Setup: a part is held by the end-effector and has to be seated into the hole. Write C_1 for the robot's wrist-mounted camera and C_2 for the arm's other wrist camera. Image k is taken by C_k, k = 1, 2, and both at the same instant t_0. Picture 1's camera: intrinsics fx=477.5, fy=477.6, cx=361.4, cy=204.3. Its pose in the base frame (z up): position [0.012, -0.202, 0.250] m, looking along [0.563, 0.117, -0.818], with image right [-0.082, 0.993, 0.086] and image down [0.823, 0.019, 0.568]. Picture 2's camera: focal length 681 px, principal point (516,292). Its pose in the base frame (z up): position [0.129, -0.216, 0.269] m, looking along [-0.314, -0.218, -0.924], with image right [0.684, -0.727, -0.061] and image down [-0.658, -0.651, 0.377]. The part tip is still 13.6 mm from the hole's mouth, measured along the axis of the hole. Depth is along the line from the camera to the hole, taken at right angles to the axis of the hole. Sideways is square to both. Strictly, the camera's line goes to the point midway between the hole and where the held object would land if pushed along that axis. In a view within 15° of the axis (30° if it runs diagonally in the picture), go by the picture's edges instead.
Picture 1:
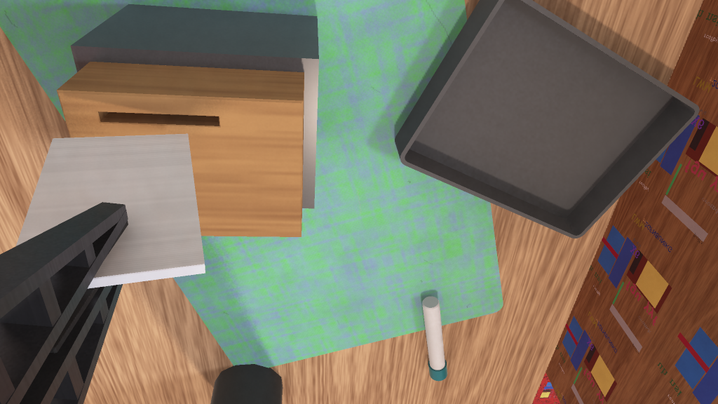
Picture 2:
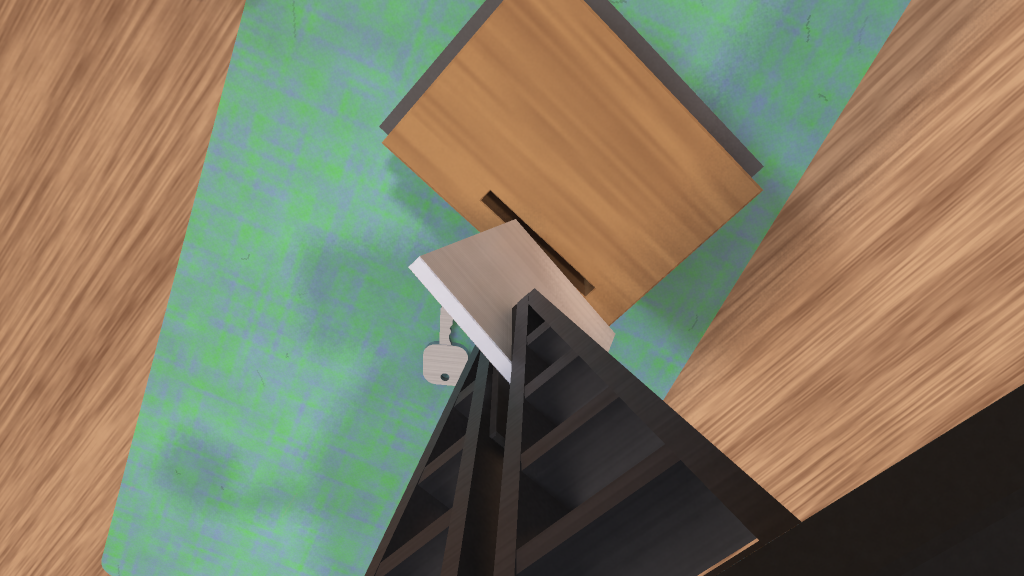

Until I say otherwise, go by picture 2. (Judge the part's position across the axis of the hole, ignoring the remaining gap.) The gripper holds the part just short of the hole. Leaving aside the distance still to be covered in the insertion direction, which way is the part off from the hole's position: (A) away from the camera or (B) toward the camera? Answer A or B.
A
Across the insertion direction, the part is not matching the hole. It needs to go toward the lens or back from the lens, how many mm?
Toward the lens, 4.3 mm.
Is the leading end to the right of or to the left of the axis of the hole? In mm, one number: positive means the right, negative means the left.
6.2
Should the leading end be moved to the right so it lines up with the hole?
no
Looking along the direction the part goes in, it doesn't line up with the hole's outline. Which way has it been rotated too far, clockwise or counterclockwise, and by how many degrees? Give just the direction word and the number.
clockwise 3
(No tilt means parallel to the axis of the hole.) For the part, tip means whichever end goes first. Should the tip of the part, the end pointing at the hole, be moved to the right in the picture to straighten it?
No
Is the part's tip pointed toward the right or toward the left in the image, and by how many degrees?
Toward the right, 10°
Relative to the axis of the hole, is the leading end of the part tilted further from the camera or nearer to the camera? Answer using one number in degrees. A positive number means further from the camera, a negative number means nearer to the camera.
10
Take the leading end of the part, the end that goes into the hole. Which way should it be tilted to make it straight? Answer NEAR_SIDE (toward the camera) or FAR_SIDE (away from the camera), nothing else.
NEAR_SIDE
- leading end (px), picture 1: (124,139)
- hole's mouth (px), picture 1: (159,119)
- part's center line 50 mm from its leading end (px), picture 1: (114,237)
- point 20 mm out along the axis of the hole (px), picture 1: (142,147)
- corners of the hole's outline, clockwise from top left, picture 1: (97,112), (218,116), (219,126), (100,122)
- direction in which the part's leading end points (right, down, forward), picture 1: [-0.33, -0.56, 0.76]
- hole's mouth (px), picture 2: (539,245)
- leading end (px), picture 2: (561,279)
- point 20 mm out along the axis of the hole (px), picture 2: (536,271)
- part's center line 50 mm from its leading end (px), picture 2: (513,328)
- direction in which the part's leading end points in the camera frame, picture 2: [0.24, -0.19, 0.95]
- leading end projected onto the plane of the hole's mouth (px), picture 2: (561,261)
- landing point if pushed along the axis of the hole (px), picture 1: (137,121)
